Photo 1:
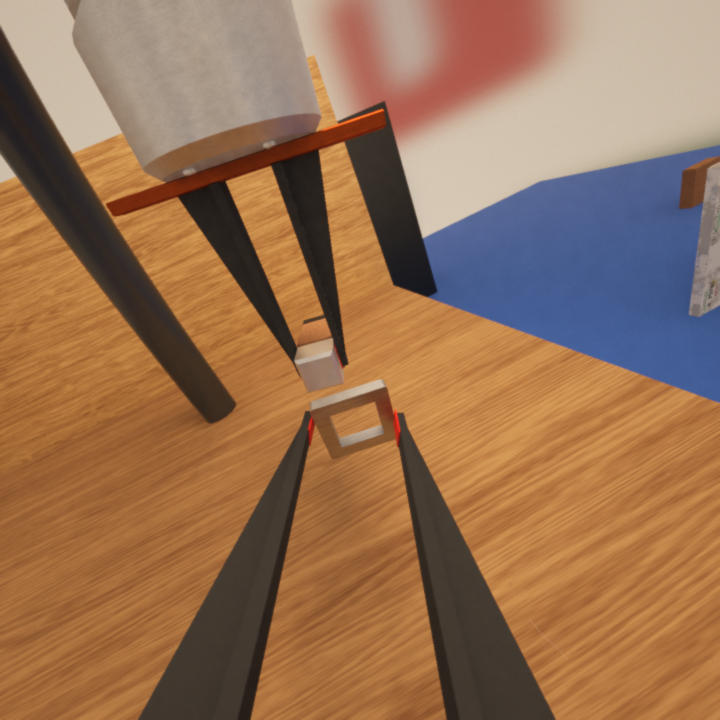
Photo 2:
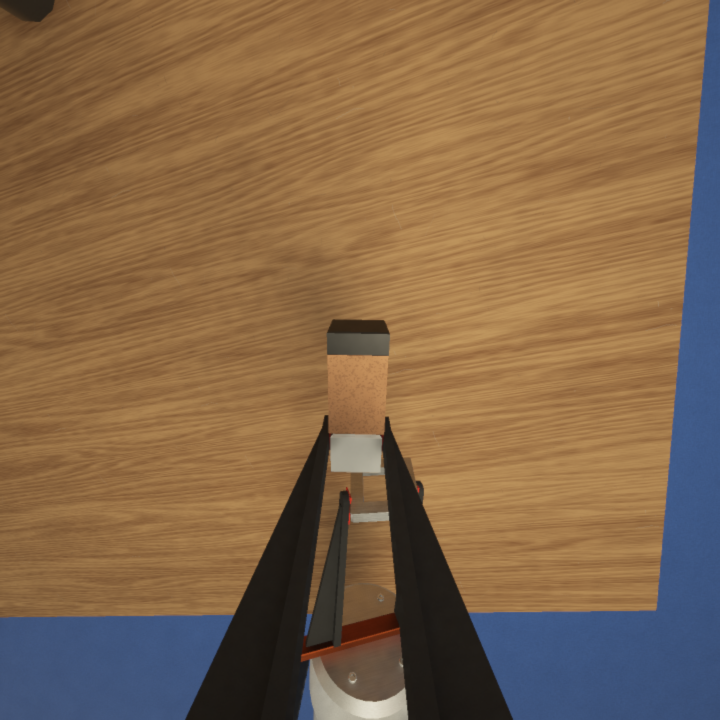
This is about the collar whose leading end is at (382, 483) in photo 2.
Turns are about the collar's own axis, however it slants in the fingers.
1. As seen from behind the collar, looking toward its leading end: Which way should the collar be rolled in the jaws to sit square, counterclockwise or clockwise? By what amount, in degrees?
15 degrees clockwise

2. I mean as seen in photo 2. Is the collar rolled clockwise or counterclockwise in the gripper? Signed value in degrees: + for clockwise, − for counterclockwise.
15

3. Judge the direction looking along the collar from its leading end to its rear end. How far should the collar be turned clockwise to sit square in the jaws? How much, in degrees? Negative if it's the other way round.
-15

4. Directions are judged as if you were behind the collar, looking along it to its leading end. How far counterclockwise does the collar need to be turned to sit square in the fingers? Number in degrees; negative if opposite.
-15
